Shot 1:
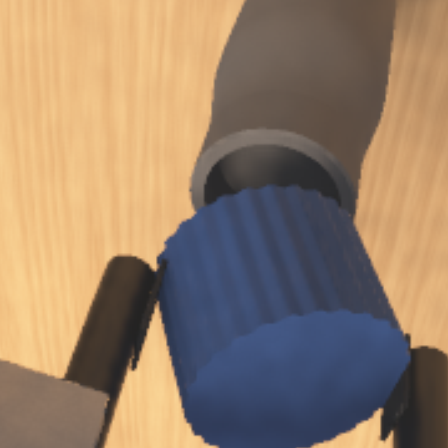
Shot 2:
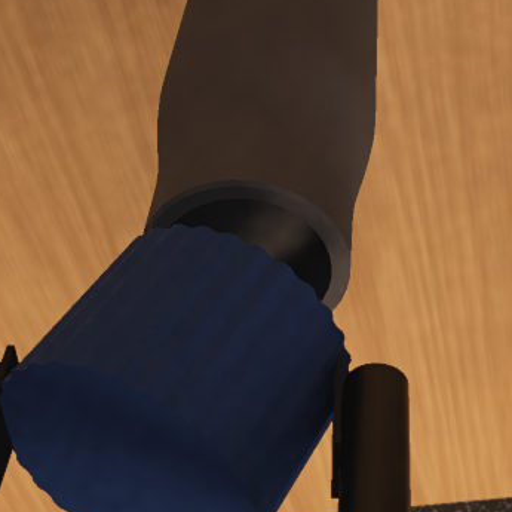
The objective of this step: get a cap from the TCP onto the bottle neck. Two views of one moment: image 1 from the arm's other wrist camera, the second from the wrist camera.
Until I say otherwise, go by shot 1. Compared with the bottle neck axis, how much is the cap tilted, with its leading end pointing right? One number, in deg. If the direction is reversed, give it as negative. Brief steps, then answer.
Leading end at [257, 265]
20 mm back along its center line: [285, 348]
If it were straight, that would be at [239, 344]
The difference has a component of 45.3 px right
At about 5.83 px/mm, that's 45.3 / 5.83 = 7.8 mm
Its back end leans asin(7.8 / 20) = 23° that way, so its leading end points left
Final answer: -23
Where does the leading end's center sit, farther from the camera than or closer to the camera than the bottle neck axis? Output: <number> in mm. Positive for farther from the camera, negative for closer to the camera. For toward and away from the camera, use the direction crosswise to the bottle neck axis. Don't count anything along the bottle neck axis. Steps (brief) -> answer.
Shot 1: leading end at [257, 265], bottle neck at [271, 201]
Shot 2: leading end at [231, 332], bottle neck at [245, 268]
Let g be the gap along the axis, d the offset away from shot 1's camera, and s the offset to the right in shot 1
s ≈ 0.1 mm
In shot 1 it looks 12.1 mm out along the axis: 0.63 g + 0.77 d = 12.1
In shot 2 it looks 9.7 mm out along the axis: 0.65 g - 0.74 d + 0.19 s = 9.7
Solving: g = 17.0 mm, d = 1.8 mm
Final answer: 1.8
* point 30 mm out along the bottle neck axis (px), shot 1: [246, 308]
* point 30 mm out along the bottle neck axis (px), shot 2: [225, 404]
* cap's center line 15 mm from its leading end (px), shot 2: [179, 401]
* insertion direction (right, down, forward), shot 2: [-0.01, -0.67, 0.75]
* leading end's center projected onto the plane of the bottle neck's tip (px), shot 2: [243, 259]
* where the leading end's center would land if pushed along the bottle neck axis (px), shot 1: [270, 208]
